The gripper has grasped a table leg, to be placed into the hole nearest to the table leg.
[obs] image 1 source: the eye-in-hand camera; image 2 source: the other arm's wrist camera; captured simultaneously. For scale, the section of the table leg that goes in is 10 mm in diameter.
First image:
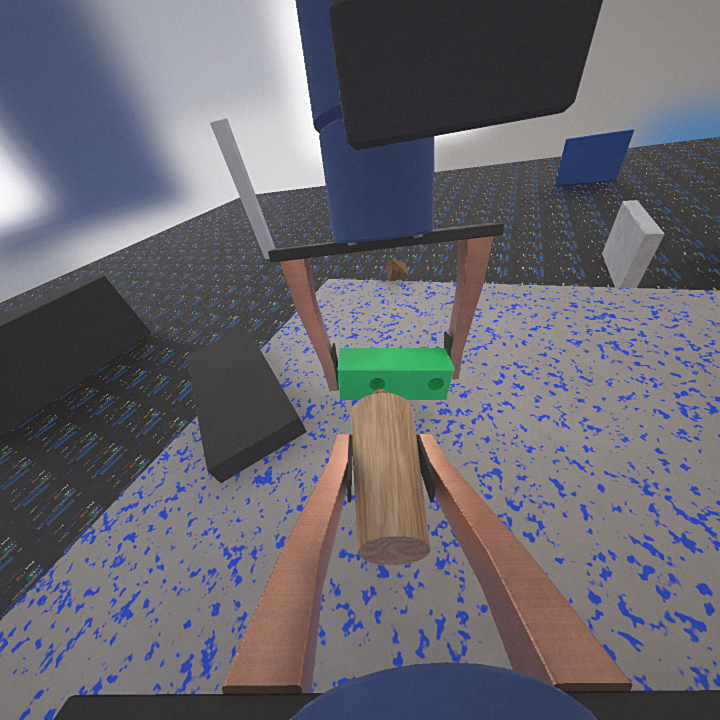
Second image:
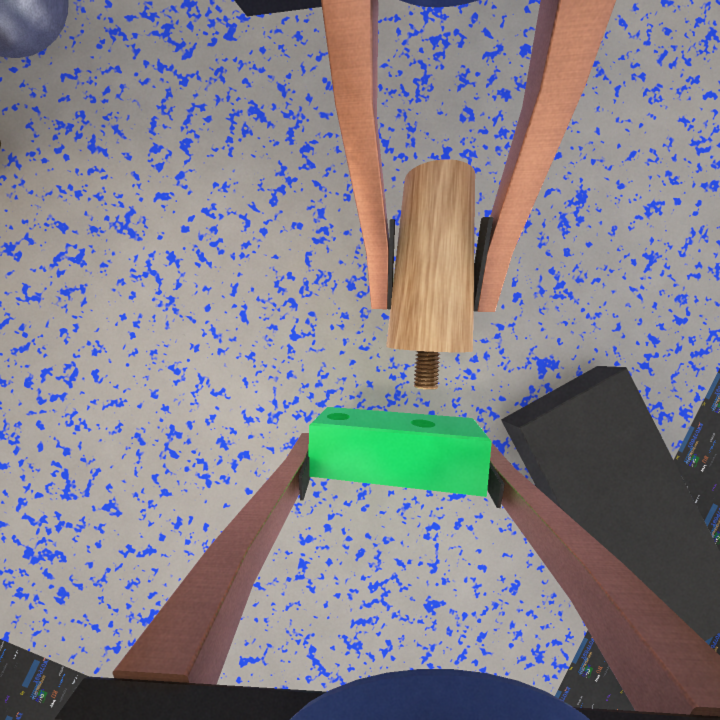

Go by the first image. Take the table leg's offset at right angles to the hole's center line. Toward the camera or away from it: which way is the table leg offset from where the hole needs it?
Toward
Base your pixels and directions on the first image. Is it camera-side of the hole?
Yes.
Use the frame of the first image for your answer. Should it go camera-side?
No.
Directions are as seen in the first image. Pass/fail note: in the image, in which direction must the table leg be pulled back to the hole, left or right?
Left
